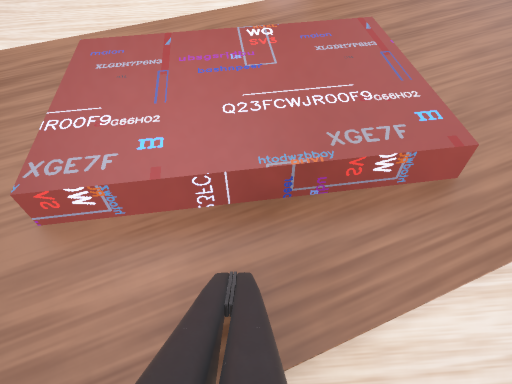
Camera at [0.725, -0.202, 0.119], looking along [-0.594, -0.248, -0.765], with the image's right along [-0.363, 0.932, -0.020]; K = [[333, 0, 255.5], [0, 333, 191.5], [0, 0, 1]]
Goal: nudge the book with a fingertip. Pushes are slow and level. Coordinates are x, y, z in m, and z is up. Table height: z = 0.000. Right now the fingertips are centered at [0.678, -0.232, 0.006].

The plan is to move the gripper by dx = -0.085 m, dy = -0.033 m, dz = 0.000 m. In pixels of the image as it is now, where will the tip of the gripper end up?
[240, 120]

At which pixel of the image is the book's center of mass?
[241, 98]

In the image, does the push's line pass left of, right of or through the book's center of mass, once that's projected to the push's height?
Through it

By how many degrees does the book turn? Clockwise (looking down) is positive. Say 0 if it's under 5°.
0

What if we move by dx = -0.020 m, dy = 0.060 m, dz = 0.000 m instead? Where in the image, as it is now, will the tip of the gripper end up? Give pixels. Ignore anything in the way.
[408, 282]

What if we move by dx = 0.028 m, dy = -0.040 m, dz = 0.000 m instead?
[95, 309]
